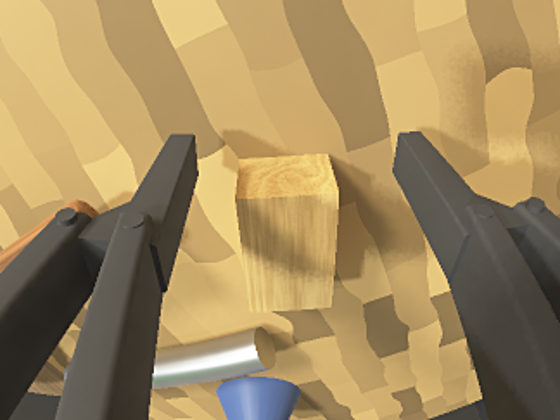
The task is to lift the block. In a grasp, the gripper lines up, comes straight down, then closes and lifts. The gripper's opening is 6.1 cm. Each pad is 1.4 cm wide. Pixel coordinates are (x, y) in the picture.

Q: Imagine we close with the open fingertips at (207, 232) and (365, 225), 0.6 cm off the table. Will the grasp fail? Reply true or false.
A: false
